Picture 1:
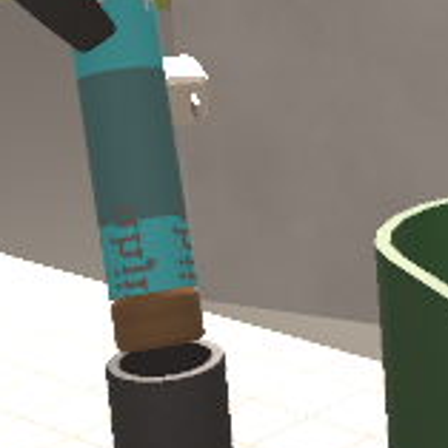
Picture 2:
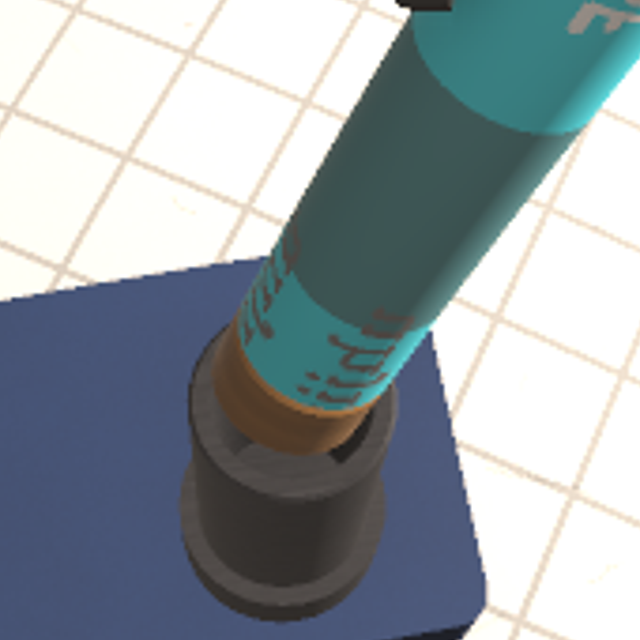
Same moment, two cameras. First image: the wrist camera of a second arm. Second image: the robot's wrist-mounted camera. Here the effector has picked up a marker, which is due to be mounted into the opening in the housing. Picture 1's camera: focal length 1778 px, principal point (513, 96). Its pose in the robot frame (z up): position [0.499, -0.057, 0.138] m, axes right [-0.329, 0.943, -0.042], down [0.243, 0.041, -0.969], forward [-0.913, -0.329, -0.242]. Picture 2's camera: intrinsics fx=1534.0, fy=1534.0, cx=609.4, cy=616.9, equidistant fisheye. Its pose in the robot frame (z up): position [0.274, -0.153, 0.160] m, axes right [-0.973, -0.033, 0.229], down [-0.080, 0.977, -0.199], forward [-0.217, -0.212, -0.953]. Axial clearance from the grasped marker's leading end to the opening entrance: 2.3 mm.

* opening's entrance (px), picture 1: (165, 358)
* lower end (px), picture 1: (161, 347)
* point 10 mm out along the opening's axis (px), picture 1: (159, 299)
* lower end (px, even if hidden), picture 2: (284, 390)
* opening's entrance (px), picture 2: (292, 399)
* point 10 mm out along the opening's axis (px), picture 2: (297, 358)
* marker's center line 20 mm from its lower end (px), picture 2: (371, 256)
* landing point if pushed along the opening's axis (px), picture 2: (284, 398)
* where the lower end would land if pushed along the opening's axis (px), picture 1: (163, 360)
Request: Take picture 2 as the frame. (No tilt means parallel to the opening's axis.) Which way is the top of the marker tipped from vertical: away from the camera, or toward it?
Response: away
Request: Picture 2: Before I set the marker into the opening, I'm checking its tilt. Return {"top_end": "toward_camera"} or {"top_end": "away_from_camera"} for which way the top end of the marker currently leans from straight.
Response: {"top_end": "away_from_camera"}
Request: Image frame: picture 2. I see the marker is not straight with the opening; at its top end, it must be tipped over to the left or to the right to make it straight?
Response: It must be tipped to the left.
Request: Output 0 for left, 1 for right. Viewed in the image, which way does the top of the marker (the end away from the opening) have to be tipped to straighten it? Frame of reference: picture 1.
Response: 1
